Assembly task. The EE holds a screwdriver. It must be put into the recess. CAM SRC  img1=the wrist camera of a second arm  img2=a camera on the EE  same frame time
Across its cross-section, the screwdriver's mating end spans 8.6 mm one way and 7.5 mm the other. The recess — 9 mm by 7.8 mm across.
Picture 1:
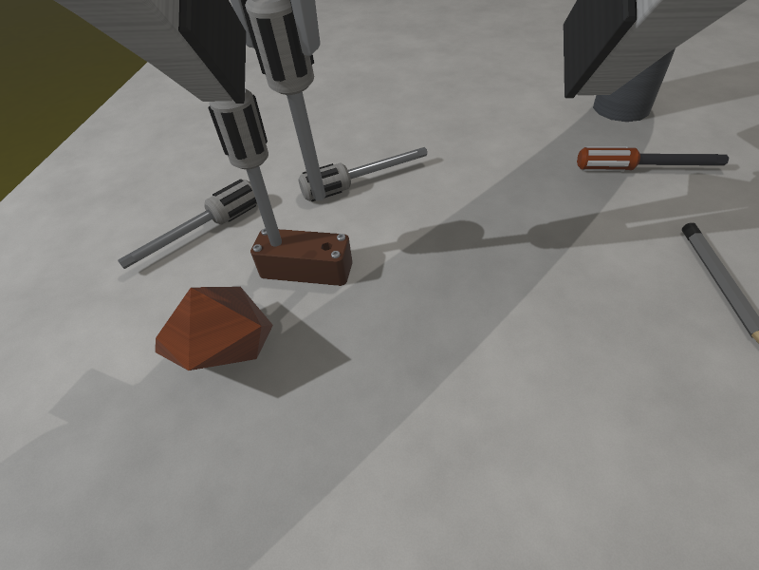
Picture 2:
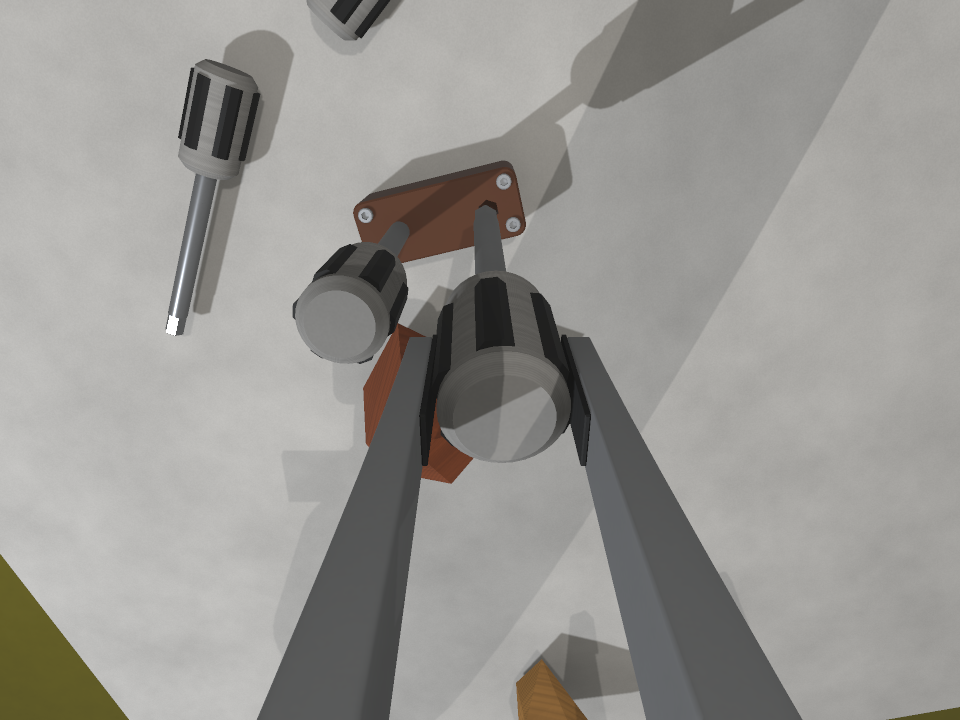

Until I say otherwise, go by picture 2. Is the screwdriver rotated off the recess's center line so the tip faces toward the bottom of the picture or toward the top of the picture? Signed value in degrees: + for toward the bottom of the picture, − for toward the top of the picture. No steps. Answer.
-6
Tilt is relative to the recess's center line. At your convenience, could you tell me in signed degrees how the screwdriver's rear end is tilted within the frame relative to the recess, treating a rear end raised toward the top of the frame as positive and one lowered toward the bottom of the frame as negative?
-6°
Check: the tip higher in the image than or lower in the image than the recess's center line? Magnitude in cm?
0.5 cm higher
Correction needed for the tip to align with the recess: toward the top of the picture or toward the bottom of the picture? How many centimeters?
0.5 cm down
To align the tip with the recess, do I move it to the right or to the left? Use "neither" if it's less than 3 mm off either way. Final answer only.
neither
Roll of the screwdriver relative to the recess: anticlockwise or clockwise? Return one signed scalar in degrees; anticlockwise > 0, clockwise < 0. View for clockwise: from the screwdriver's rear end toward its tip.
-14
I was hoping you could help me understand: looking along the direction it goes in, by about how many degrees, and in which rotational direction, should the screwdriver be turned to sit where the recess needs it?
14° counterclockwise
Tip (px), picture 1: [319, 197]
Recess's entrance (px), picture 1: [326, 246]
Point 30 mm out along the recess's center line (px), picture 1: [320, 214]
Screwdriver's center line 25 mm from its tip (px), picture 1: [312, 168]
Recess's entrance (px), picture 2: [488, 210]
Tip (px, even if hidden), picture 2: [485, 216]
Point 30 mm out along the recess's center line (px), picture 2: [488, 224]
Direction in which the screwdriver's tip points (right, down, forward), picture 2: [-0.02, -0.50, 0.87]
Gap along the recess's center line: 4.1 cm
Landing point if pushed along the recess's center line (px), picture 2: [485, 198]
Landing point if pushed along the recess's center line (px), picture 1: [328, 241]
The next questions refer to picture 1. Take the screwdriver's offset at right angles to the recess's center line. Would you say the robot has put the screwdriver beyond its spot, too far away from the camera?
Yes
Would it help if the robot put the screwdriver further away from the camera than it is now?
No
